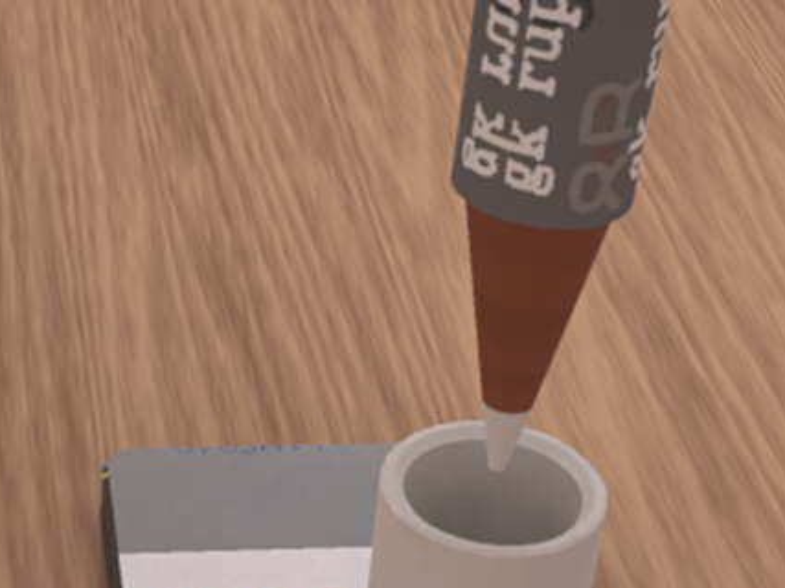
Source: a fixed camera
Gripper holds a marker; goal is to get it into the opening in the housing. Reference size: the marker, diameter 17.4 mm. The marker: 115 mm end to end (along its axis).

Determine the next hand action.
Swing the marker's rear end 4° toward the camera, pivoting on its bottom. Shift the marker 1 mm away from the camera. Then guide it straight in.
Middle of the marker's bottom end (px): (497, 467)
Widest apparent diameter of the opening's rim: 181 px
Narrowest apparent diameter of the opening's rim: 105 px
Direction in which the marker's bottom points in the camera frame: [-0.08, 0.85, 0.52]
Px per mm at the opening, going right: 9.8
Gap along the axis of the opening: 3 mm
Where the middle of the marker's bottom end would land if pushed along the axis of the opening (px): (493, 490)
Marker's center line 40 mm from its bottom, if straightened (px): (550, 115)
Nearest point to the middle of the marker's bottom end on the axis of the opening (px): (497, 460)
